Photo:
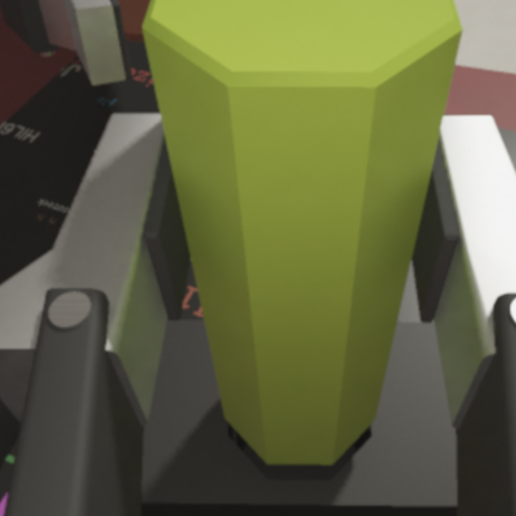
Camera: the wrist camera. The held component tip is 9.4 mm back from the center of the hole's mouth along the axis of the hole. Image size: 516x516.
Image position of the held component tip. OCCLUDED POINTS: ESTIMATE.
(300, 390)
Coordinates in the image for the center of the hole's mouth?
(299, 406)
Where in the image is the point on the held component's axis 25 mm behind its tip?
(300, 341)
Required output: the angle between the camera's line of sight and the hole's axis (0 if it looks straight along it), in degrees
23
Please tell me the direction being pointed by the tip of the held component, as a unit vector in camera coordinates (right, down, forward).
[0.00, 0.68, 0.73]
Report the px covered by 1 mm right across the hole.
3.8
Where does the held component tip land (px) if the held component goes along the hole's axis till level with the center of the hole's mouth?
(300, 406)
